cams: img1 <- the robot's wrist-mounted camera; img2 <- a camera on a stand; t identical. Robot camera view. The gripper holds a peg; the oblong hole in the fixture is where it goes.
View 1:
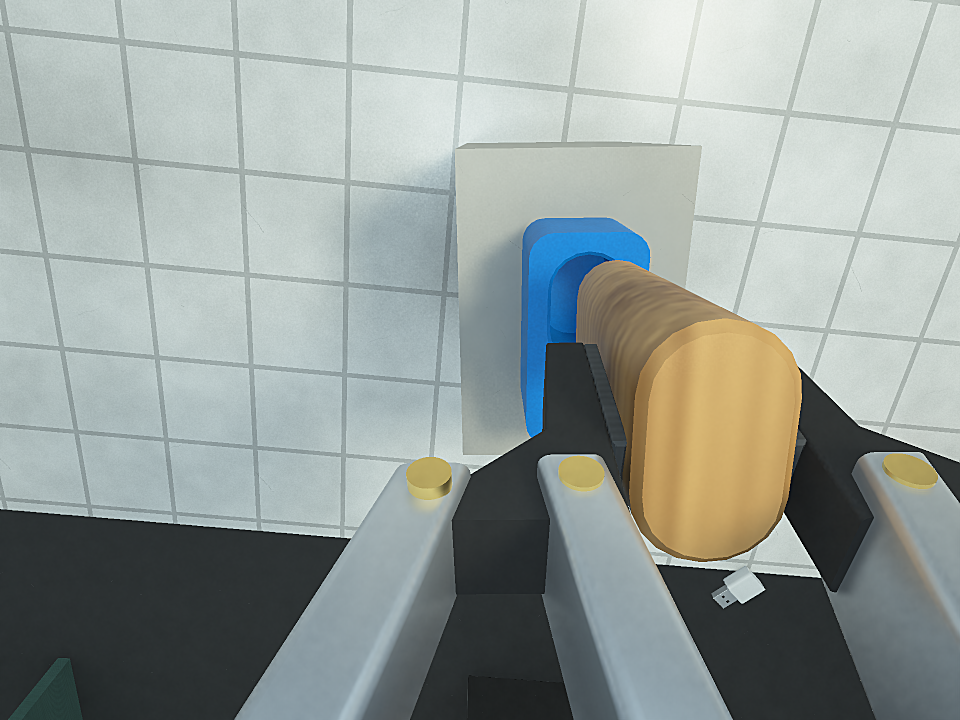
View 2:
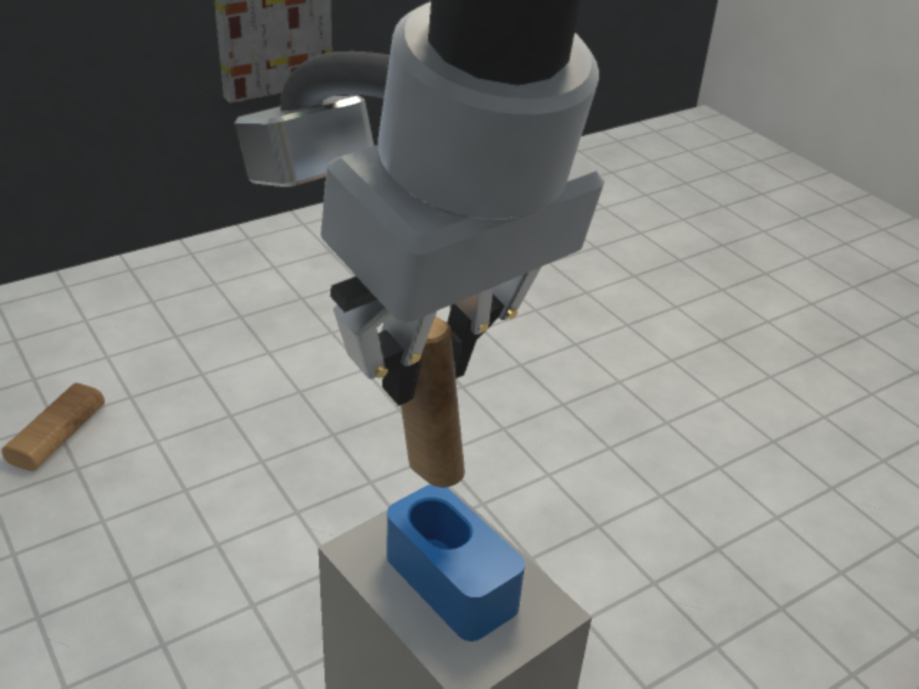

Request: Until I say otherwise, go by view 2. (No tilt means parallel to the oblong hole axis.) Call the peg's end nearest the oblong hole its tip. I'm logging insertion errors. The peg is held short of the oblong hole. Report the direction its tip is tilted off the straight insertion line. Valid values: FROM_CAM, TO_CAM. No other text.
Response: TO_CAM

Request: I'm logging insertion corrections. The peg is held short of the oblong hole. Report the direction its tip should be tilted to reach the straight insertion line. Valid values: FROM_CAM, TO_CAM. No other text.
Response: FROM_CAM

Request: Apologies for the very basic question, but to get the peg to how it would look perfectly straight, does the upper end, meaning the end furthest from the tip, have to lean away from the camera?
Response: No

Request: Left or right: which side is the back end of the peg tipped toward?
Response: Left

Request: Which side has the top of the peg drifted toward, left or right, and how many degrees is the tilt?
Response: Left, 7°

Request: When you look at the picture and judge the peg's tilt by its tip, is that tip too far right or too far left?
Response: The tip is too far right.

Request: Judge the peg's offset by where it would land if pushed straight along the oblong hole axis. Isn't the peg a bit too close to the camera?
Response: No

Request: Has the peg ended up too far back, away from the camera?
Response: Yes

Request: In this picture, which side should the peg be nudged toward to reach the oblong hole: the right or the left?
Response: It should be nudged toward the right.
